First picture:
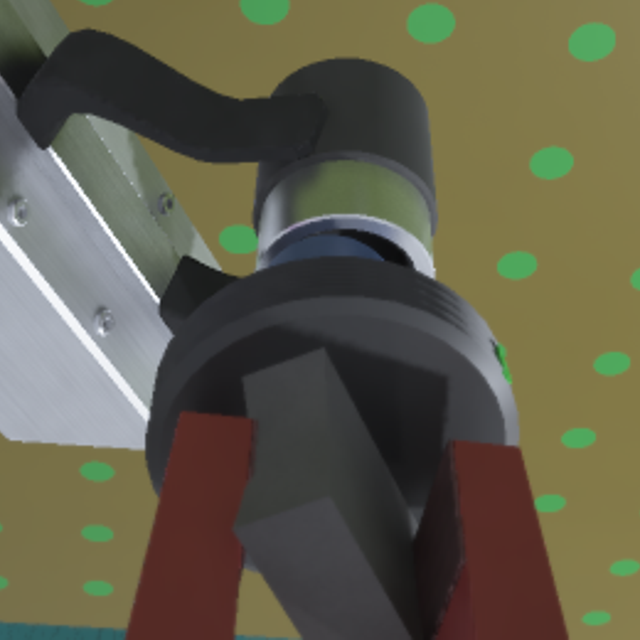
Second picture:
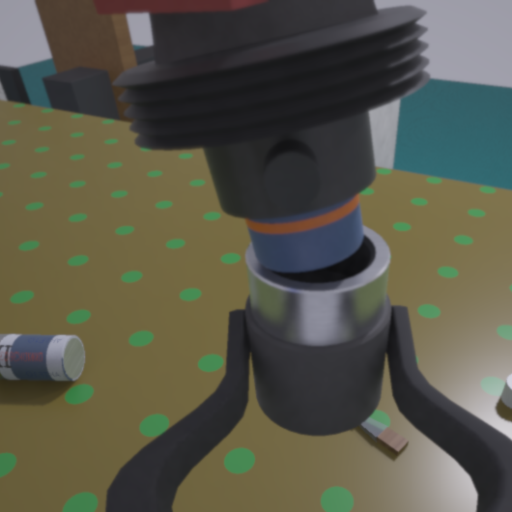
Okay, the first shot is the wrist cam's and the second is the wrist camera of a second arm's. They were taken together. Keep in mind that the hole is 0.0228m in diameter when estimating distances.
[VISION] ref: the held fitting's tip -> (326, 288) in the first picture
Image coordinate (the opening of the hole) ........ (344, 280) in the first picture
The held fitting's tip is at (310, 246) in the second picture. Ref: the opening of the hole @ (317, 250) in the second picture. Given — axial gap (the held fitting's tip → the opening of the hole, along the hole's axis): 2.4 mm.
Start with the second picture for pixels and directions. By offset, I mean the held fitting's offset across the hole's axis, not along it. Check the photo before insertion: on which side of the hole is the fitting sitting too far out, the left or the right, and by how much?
The left, 1.6 mm
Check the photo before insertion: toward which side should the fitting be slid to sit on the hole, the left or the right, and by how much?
The right, 1.6 mm
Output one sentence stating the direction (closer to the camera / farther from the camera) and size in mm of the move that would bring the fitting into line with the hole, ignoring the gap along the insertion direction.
Move it 2.7 mm farther from the camera.
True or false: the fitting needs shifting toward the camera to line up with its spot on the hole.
False
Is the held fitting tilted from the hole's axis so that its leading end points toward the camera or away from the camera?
Toward
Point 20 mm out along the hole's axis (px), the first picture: (343, 378)
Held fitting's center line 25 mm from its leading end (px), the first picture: (331, 392)
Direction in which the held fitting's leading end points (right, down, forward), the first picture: [-0.07, -0.40, 0.91]
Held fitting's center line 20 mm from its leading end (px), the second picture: (288, 146)
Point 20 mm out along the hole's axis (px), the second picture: (317, 156)
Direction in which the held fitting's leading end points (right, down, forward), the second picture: [0.19, 0.80, 0.57]
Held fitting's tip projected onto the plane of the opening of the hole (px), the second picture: (310, 256)
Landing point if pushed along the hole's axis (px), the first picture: (327, 277)
